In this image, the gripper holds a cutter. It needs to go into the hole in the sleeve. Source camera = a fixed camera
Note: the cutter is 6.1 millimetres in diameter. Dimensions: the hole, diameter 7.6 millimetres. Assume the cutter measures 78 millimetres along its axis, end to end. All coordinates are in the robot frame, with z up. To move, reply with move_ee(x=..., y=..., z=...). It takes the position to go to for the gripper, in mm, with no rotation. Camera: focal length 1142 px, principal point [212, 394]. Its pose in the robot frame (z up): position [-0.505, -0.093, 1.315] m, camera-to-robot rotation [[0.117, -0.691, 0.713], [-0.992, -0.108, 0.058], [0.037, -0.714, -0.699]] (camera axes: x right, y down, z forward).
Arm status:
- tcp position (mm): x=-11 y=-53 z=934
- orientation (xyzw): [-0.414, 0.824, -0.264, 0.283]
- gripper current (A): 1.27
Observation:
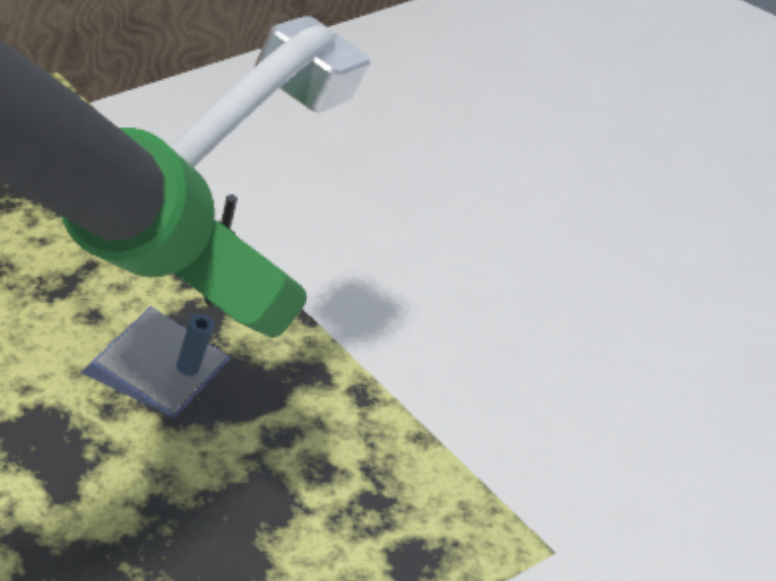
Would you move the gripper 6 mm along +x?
move_ee(x=-5, y=-53, z=934)
